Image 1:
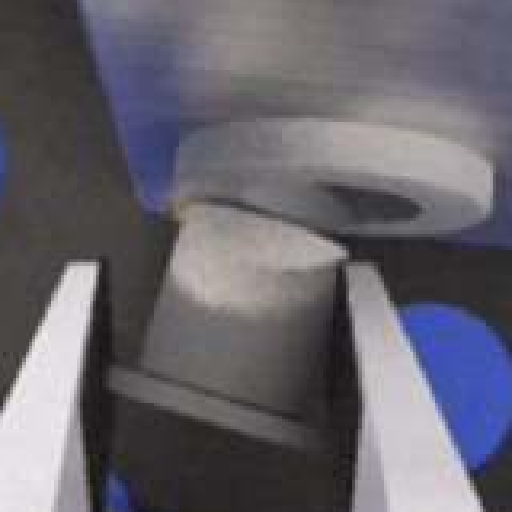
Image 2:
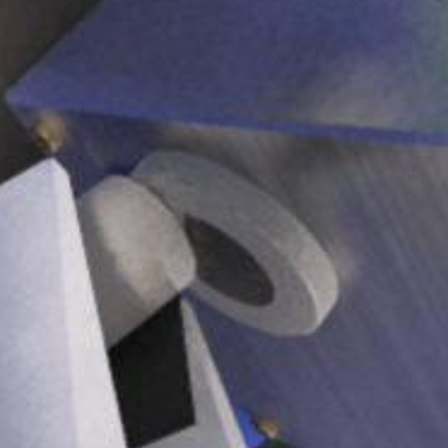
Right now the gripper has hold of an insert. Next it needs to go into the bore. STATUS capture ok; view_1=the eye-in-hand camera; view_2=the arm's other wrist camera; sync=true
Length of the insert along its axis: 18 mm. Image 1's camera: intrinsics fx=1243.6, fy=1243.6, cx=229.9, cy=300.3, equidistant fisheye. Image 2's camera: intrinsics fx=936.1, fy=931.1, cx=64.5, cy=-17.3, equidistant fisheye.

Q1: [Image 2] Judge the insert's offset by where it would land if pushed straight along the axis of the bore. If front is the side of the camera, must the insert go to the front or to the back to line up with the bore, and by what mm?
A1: To the front, 2.1 mm.
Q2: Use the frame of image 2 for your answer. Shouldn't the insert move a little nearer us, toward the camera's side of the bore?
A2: Yes
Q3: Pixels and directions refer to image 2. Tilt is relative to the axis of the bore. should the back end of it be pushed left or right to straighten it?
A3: right
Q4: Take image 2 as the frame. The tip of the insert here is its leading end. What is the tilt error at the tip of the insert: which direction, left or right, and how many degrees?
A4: Right, 10°
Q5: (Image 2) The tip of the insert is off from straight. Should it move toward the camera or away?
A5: toward
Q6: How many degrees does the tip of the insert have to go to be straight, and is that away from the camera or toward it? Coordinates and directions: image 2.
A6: 6°, toward the camera
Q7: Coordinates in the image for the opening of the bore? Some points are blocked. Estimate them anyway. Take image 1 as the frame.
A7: [331, 204]
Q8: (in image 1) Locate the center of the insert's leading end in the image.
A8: [268, 231]
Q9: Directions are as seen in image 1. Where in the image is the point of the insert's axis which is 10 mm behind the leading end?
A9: [235, 338]
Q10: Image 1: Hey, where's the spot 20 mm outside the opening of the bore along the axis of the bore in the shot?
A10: [310, 440]
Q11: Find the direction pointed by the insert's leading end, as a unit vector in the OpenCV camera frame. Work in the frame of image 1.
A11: [0.30, -0.95, 0.09]
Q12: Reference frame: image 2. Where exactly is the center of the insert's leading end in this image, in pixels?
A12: [146, 232]
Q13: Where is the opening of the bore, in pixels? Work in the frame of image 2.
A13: [215, 260]
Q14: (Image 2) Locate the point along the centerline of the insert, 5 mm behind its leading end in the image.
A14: [113, 257]
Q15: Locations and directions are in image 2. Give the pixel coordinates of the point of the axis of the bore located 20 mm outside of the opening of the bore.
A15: [100, 398]
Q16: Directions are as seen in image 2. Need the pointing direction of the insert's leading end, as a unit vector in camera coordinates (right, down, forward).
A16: [0.75, -0.43, 0.50]
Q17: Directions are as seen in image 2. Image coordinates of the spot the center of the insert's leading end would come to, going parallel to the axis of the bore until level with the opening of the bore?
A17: [155, 221]
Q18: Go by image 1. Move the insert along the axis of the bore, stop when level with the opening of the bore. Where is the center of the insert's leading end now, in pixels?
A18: [270, 213]
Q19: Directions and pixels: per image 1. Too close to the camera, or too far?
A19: Too far.
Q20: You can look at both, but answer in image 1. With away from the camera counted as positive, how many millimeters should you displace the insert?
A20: -6.4 mm
